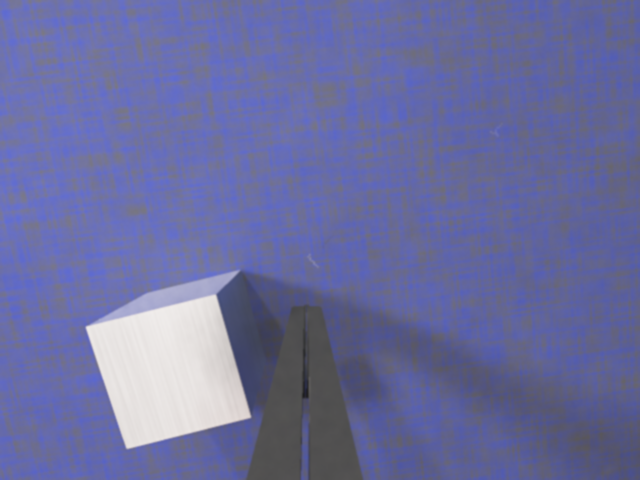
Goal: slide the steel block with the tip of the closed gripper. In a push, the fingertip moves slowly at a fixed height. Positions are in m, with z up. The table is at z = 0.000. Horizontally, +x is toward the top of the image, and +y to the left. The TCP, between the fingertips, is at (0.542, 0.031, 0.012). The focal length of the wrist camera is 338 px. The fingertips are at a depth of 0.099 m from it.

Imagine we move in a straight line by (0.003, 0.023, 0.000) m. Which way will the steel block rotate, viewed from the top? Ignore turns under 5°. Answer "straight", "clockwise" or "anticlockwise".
anticlockwise
